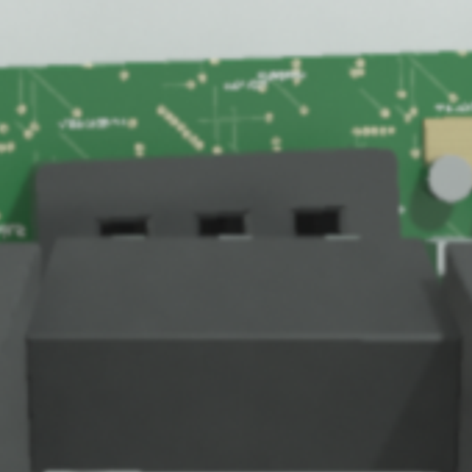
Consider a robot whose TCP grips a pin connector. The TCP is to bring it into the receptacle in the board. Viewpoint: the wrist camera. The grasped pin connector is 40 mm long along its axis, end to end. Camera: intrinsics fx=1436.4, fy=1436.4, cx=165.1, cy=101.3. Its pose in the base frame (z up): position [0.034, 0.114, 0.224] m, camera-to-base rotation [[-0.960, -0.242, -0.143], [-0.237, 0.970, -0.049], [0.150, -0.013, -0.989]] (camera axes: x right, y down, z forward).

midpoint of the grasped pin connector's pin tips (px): (235, 250)
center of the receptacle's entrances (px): (223, 241)
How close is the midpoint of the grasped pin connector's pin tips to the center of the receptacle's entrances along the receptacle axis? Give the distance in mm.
Unclear when looking along the axis: roughly 5 to 24 mm. A look from the side would settle it.
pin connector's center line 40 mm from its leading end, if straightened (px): (328, 292)
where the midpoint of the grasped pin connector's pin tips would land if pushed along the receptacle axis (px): (215, 241)
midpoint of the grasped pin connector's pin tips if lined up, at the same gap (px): (244, 250)
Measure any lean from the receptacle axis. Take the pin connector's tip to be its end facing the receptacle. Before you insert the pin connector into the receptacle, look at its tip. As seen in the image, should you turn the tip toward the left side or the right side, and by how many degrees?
The left side, 10 degrees
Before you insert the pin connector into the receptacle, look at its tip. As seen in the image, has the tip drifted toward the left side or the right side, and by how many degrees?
The right side, 10 degrees
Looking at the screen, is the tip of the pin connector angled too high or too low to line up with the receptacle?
Too high
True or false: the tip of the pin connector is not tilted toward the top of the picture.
False
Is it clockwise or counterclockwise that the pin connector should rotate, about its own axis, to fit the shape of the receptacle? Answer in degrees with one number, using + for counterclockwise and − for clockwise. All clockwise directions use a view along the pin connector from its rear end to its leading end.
1
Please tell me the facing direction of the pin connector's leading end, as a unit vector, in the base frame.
[-0.11, -0.28, -0.95]
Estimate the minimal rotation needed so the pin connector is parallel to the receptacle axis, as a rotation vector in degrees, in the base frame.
[16, -7, 0]
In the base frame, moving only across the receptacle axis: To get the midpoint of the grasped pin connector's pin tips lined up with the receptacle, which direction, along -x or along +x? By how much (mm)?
-x, 1 mm
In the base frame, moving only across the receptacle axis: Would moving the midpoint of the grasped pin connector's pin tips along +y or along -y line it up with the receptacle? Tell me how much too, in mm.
0 mm
